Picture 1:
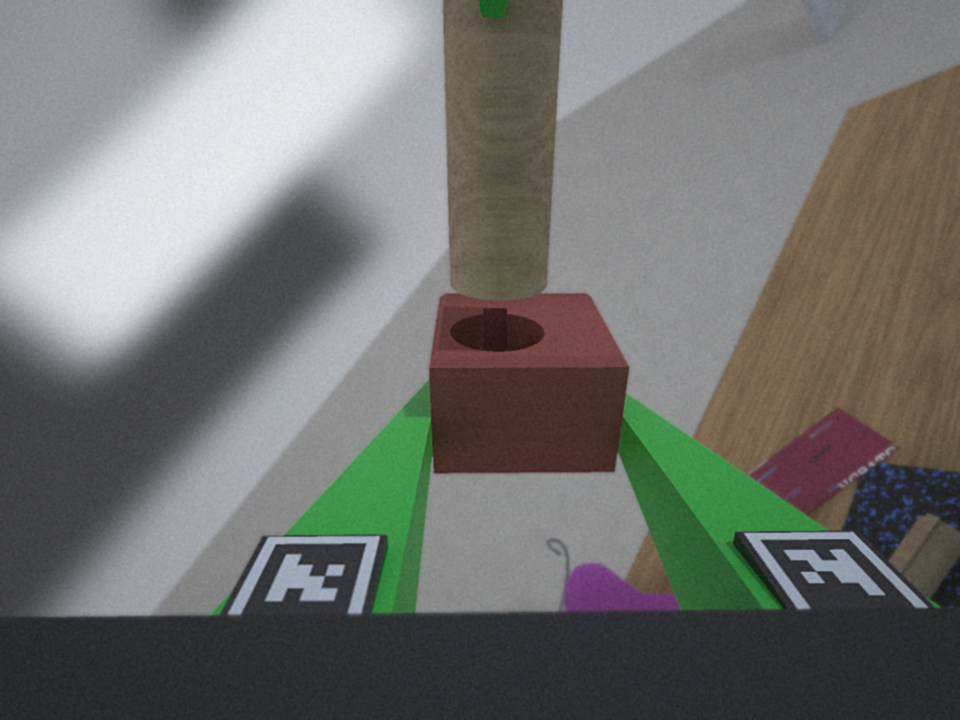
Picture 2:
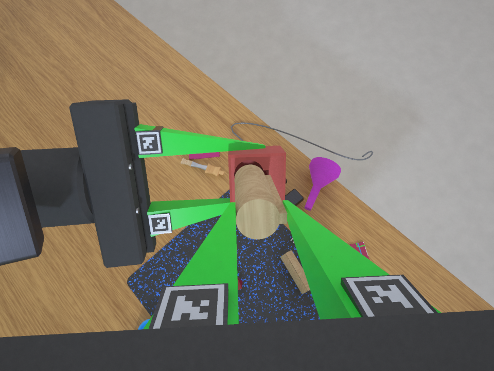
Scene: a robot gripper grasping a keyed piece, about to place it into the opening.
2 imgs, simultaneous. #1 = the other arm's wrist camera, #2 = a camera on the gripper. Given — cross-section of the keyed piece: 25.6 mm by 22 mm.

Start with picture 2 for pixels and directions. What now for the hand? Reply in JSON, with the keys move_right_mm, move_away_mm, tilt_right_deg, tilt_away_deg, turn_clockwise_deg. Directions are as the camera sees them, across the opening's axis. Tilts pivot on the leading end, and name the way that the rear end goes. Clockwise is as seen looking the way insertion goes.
{"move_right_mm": 0.1, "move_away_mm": 0.0, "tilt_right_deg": 0, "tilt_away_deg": 0, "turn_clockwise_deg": 0}
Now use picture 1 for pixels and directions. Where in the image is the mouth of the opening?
[497, 331]
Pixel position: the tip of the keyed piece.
[498, 283]
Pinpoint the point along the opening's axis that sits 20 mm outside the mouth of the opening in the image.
[498, 248]
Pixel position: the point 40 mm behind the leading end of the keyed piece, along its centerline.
[501, 86]
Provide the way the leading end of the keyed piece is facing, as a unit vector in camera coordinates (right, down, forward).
[0.00, 0.89, 0.45]
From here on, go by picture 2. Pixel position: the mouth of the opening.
[249, 174]
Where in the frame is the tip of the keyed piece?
[249, 179]
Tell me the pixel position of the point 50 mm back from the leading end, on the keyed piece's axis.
[255, 207]
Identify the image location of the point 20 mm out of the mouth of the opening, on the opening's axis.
[250, 183]
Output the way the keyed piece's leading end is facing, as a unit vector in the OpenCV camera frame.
[-0.05, -0.33, 0.94]
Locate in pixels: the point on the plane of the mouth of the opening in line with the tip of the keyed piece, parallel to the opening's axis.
[248, 174]
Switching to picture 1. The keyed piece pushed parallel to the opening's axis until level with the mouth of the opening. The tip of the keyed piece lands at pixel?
[497, 331]
